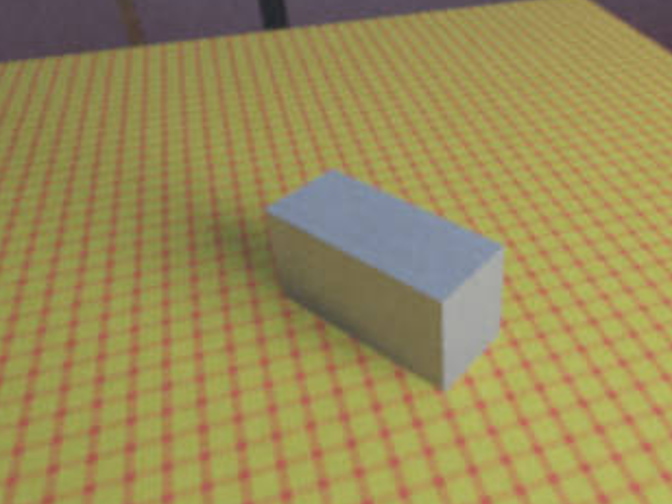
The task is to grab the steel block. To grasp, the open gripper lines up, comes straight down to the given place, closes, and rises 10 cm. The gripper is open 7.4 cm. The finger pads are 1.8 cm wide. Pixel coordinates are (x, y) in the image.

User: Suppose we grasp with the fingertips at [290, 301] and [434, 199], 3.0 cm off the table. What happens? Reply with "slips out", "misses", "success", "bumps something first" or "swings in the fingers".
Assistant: success
